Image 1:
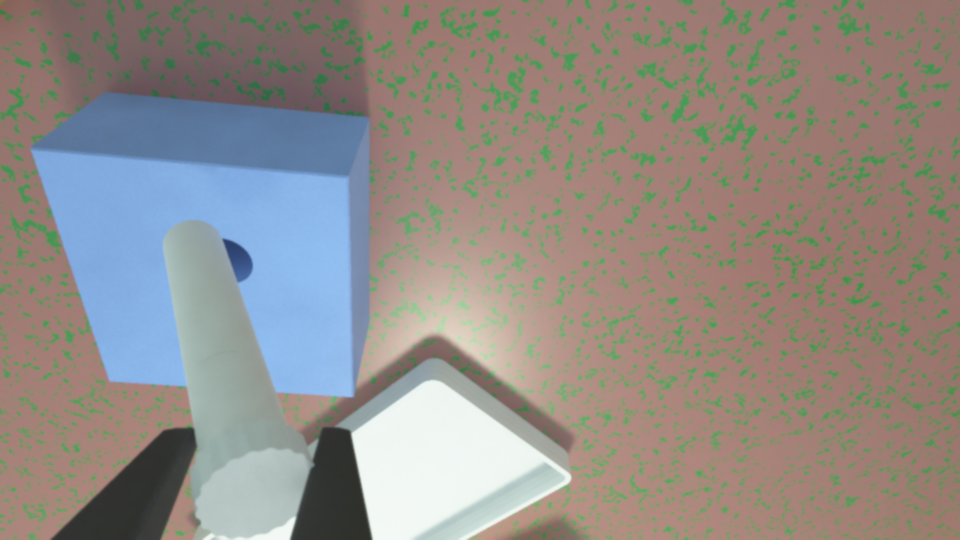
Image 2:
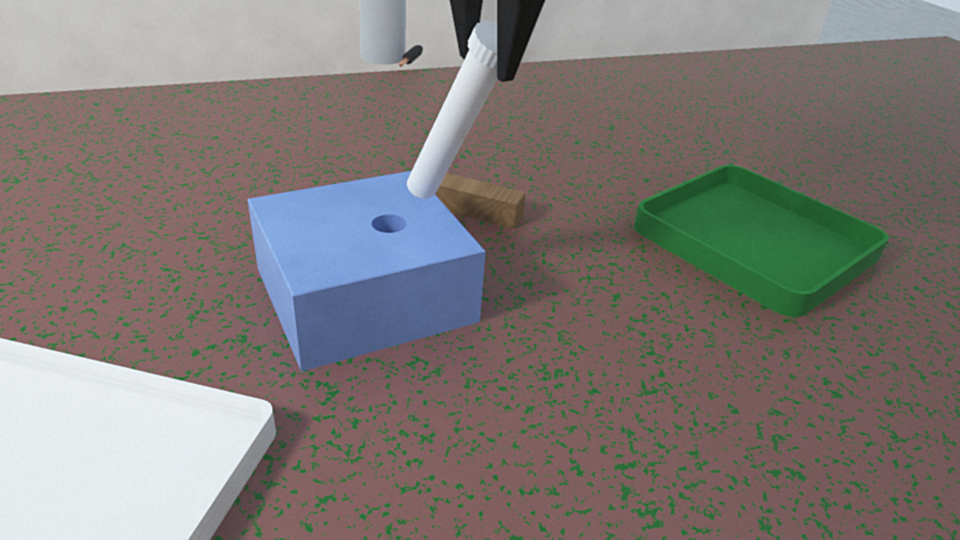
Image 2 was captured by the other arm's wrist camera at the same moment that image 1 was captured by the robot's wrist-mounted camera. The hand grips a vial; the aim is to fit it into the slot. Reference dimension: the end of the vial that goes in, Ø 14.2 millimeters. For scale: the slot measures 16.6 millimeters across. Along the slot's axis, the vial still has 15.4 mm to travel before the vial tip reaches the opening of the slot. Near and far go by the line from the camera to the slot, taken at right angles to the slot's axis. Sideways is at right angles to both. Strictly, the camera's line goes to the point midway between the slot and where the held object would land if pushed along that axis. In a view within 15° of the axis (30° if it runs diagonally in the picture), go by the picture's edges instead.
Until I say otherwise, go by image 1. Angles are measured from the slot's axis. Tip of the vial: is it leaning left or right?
Left.
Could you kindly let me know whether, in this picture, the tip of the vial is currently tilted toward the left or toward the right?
The tip is tilted toward the left.
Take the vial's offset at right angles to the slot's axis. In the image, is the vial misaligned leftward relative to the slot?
Yes
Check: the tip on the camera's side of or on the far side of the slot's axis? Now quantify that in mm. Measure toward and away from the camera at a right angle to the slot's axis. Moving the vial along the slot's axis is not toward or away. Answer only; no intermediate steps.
13.5 mm to the camera's side
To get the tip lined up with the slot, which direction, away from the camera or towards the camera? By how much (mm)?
13.5 mm away
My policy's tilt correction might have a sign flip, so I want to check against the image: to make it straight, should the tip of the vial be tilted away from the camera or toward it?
The tip should be tilted toward the camera.
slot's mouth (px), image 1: (224, 261)
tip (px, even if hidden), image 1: (192, 243)
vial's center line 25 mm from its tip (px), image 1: (204, 288)
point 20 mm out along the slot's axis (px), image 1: (200, 303)
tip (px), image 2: (421, 187)
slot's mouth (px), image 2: (389, 223)
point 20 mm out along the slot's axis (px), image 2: (388, 185)
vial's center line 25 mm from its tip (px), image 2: (438, 153)
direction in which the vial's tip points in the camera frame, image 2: [-0.37, 0.51, 0.78]
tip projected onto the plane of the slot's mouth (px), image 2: (420, 215)
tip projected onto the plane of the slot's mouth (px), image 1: (212, 213)
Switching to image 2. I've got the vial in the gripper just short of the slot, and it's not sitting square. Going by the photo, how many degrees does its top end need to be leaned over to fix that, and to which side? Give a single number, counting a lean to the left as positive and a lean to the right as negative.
17°
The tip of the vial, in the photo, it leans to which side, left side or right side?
left
